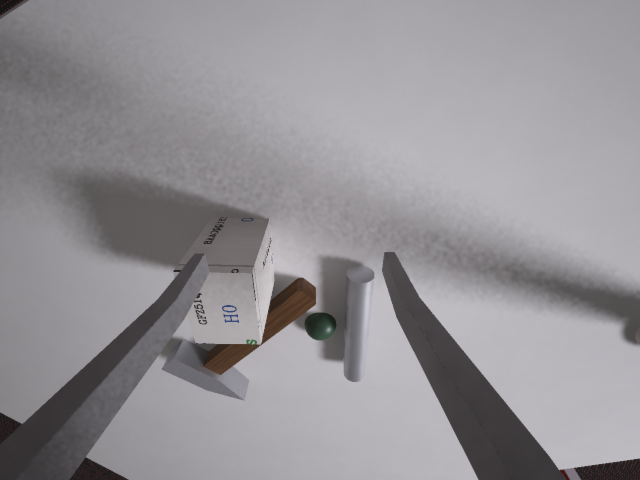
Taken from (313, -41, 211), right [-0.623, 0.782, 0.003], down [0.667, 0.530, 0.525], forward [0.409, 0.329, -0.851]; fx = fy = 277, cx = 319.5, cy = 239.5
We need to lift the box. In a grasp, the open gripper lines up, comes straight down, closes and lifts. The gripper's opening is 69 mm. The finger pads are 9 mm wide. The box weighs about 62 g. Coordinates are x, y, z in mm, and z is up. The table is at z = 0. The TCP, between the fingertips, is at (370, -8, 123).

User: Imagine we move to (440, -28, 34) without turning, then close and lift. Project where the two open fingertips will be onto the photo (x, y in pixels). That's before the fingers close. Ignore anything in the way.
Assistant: (179, 238) and (272, 237)

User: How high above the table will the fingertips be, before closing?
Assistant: 34 mm

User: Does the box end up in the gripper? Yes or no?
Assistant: Yes
